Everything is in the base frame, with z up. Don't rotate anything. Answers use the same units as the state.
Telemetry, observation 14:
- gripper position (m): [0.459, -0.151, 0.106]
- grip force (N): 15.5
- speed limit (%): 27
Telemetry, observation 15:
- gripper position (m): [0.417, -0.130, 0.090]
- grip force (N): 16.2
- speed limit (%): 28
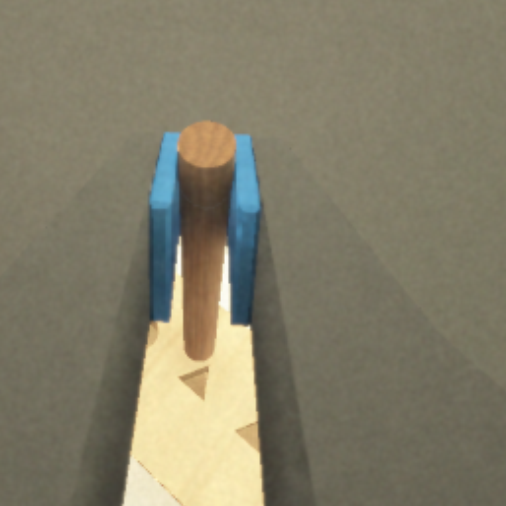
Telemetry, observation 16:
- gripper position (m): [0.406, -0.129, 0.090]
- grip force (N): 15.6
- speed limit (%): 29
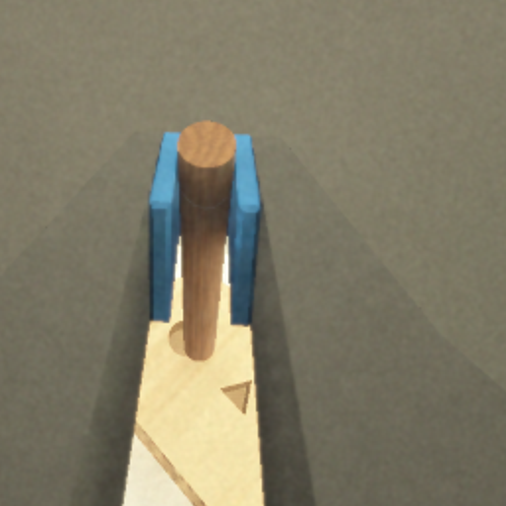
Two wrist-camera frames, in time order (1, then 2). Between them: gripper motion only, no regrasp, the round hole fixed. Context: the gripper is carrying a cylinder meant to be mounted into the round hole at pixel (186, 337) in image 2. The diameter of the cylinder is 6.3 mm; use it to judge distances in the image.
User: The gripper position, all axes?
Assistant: [0.406, -0.129, 0.090]

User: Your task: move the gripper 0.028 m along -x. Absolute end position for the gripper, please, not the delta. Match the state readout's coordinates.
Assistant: [0.378, -0.129, 0.090]
